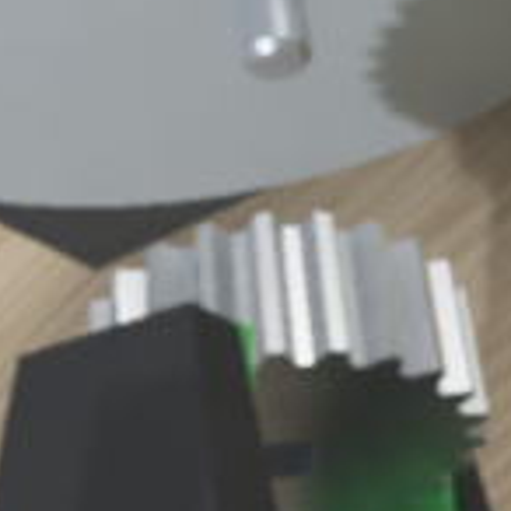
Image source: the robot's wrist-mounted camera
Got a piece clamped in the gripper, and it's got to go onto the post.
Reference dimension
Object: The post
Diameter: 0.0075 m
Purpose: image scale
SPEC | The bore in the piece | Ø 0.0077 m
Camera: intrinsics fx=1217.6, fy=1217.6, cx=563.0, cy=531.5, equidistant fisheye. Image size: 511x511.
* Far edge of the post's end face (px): (280, 79)
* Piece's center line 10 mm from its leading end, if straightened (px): (291, 426)
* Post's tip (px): (278, 65)
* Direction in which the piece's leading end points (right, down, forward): [-0.20, -0.91, 0.36]
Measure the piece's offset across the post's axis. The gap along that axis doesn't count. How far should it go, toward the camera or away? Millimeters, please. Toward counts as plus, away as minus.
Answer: +6 mm
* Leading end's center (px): (274, 333)
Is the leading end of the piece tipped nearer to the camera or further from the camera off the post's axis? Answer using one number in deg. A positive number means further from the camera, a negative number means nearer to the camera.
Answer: 9
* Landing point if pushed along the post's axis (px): (238, 102)
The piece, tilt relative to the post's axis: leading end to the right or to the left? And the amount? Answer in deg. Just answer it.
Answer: Right, 3 deg
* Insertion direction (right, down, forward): [-0.23, -0.95, 0.21]
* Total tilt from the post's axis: 9 deg
